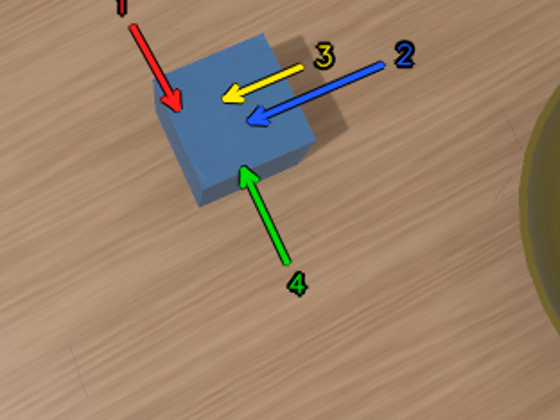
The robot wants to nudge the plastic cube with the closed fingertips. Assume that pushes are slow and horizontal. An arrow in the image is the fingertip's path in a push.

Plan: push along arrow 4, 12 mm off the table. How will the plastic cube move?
It slides along with almost no turn.
